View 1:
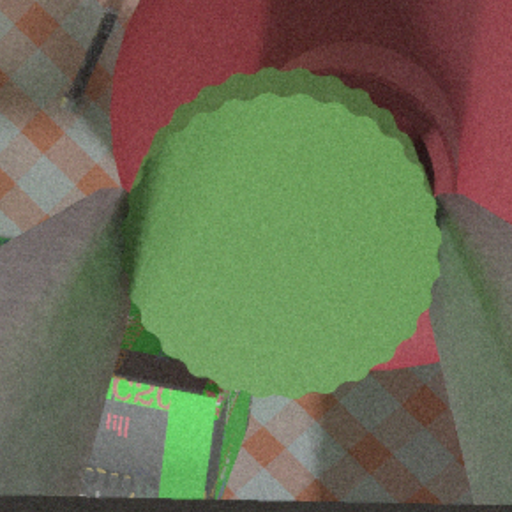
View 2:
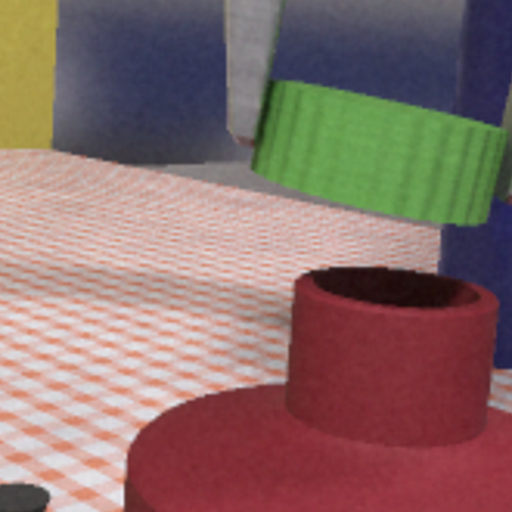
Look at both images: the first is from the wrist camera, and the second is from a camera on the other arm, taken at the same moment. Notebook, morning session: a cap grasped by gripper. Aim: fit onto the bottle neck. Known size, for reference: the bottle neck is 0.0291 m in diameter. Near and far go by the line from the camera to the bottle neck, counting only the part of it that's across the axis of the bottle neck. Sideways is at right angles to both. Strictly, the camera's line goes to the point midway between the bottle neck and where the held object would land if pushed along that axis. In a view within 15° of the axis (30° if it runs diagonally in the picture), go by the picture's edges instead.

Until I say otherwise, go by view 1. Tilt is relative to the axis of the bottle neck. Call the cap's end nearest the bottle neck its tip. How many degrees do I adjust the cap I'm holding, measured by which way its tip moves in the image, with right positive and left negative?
8°
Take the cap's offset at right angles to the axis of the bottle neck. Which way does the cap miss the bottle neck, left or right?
left
